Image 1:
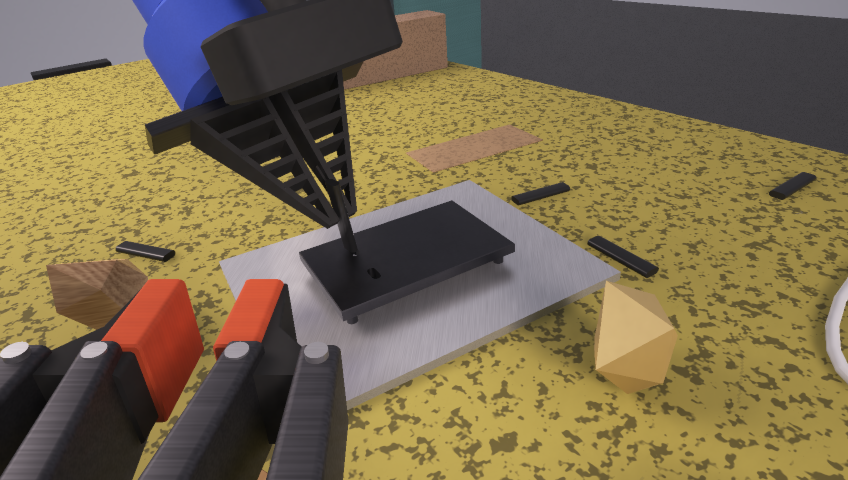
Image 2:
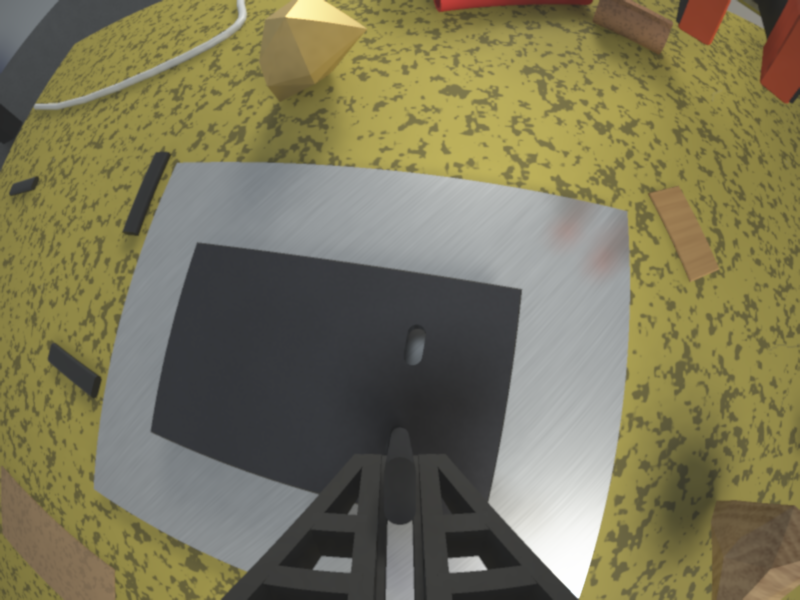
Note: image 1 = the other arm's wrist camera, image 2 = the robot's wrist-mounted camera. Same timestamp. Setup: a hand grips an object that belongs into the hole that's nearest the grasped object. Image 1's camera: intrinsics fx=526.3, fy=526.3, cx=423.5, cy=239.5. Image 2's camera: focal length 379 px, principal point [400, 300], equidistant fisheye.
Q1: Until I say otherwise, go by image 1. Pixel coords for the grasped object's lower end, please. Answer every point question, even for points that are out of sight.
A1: [350, 248]
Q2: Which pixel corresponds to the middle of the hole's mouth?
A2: [353, 250]
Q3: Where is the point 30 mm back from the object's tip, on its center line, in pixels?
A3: [335, 192]
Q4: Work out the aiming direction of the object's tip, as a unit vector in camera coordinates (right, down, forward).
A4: [0.15, 0.82, 0.55]
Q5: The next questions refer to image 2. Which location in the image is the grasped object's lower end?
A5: [399, 447]
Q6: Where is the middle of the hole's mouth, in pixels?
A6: [395, 445]
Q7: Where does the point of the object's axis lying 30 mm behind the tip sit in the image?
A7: [399, 481]
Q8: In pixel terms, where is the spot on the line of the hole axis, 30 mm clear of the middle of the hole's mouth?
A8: [373, 471]
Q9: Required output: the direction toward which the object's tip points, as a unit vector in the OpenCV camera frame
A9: [0.00, 0.23, 0.97]
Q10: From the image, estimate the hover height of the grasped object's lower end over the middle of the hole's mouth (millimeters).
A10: 1.8 mm
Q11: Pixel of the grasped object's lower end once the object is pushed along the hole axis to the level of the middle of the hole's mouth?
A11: [400, 446]
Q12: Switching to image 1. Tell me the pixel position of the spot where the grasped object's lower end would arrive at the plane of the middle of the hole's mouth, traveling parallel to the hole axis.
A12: [351, 251]
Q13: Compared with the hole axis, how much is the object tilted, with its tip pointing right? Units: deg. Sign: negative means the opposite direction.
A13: 5
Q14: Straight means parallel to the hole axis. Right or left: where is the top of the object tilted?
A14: left
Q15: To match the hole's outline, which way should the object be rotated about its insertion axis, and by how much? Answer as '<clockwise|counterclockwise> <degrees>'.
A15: clockwise 11
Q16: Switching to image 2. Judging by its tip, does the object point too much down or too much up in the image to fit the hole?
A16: up
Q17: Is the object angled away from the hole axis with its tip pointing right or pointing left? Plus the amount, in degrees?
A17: Left, 5 degrees
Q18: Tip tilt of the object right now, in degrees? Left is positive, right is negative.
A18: +5°
